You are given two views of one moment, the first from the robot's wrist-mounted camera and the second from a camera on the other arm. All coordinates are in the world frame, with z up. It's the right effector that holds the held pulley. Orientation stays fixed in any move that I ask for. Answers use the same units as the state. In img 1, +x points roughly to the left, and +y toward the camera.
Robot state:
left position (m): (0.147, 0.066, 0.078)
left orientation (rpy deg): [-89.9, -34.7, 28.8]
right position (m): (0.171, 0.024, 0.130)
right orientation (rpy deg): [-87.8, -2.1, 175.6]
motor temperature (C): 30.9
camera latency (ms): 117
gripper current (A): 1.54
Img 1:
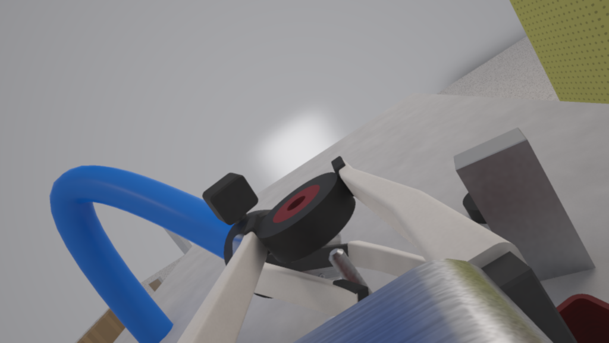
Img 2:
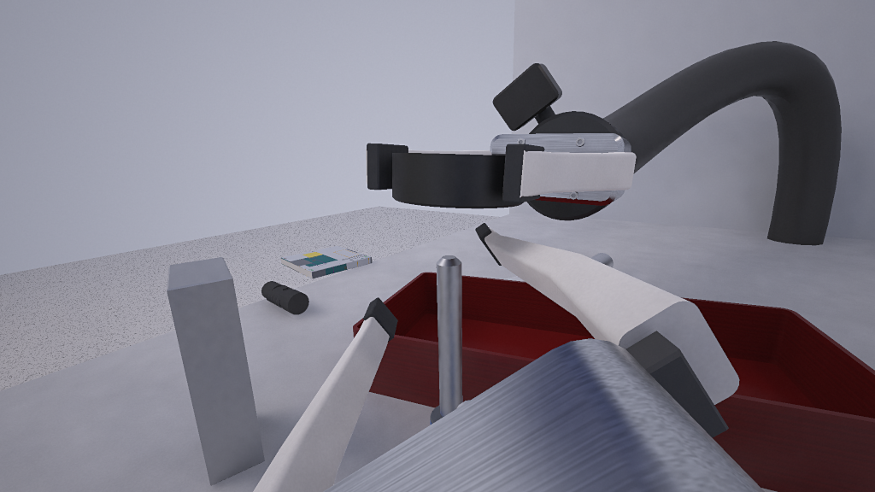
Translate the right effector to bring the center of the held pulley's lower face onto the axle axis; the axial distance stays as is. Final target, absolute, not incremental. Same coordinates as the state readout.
(0.171, 0.015, 0.130)
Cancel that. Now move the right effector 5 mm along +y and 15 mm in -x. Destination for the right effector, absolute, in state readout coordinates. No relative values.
(0.156, 0.029, 0.130)
